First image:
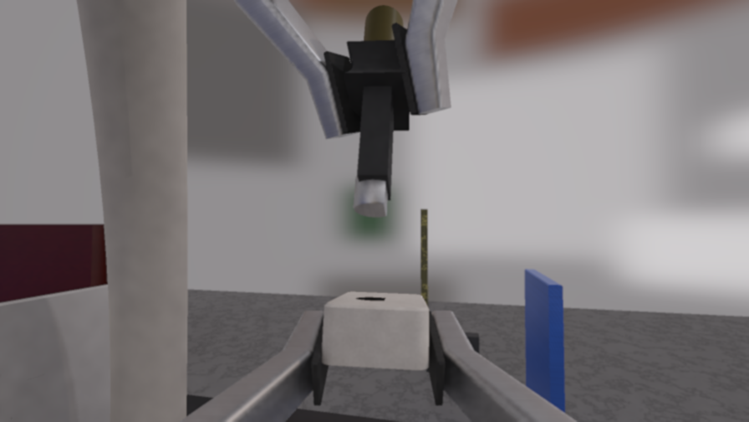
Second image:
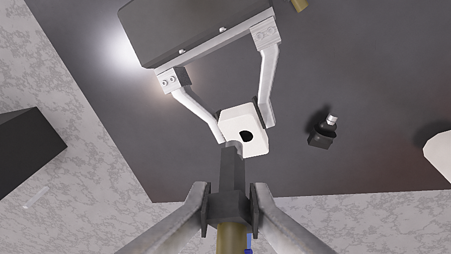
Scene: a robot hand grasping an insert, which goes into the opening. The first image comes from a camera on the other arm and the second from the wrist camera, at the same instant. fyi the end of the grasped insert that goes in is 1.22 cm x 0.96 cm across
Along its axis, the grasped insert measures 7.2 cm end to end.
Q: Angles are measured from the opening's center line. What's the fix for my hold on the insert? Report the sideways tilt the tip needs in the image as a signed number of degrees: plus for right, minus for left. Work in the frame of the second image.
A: 5°
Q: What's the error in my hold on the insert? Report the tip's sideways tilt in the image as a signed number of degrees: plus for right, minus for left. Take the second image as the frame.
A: -5°
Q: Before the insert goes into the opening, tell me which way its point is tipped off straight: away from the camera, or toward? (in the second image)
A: Toward
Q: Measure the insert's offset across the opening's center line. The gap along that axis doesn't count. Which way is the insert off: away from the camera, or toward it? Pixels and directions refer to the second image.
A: toward
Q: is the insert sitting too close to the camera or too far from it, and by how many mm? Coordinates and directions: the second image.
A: too close to the camera, 15 mm
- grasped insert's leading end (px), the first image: [373, 210]
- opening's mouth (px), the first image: [374, 298]
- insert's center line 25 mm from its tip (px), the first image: [378, 137]
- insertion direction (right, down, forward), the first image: [-0.03, 0.99, -0.14]
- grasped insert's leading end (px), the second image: [233, 145]
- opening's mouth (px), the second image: [245, 136]
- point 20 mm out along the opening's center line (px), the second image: [243, 154]
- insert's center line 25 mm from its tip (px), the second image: [233, 181]
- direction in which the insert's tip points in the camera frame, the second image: [0.03, -0.77, 0.63]
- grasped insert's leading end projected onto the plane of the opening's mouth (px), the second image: [237, 120]
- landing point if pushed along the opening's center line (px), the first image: [370, 305]
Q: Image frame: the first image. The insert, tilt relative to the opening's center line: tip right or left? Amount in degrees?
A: 1° left
